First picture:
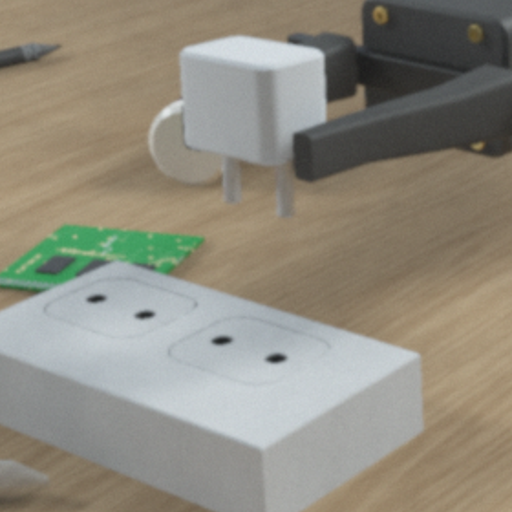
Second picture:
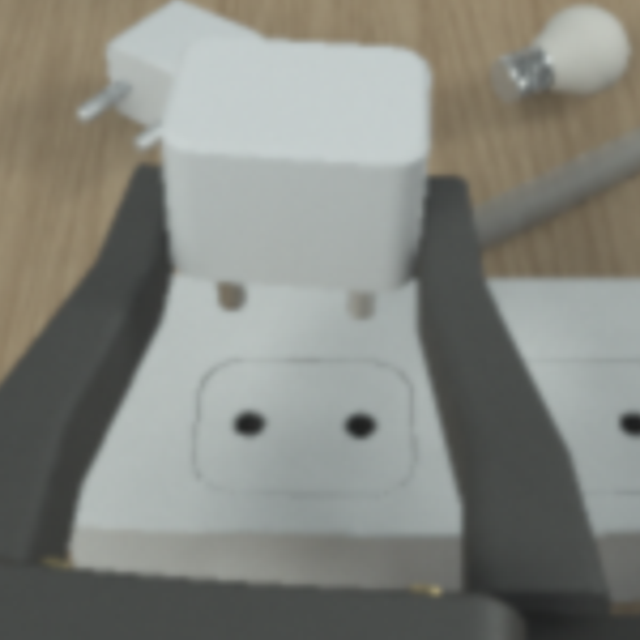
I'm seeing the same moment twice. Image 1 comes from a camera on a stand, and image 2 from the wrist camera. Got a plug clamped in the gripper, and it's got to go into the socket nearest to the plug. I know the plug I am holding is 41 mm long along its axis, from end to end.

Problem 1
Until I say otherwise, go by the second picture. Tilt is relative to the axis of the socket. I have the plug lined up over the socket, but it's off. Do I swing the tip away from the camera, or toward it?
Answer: Toward the camera.
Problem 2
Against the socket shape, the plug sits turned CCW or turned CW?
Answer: CW
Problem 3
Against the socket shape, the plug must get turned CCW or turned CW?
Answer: CCW
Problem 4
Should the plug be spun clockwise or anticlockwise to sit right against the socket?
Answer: anticlockwise
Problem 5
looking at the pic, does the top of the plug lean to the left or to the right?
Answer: right
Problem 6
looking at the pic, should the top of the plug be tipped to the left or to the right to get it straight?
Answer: left
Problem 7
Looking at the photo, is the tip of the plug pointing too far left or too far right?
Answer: It's pointing too far left.
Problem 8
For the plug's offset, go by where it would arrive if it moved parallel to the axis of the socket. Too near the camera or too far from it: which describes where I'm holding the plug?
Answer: Too near the camera.
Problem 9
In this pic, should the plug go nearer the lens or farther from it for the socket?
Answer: Farther
